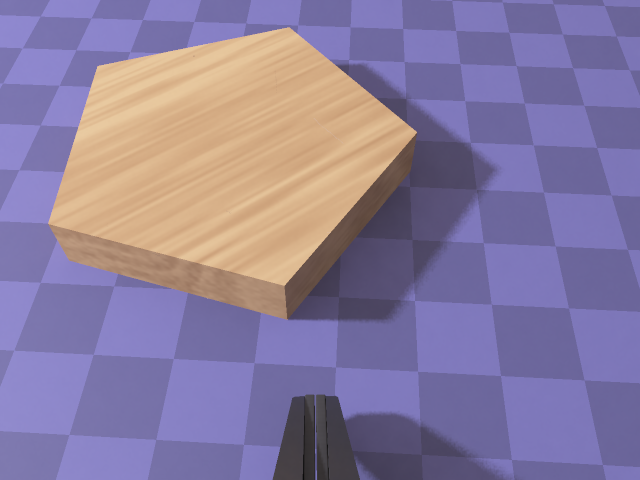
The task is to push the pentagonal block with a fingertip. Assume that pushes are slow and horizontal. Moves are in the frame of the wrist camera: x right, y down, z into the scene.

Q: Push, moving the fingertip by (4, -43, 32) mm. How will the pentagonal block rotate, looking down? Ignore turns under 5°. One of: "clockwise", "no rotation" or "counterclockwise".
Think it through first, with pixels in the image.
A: The push goes from (315, 406) to (335, 176).
In the image, it goes mostly up.
The center of mass is at (232, 154).
The push's line passes right of the center of mass.
Pushing up, right of the center of mass, turns it counterclockwise.
Answer: counterclockwise
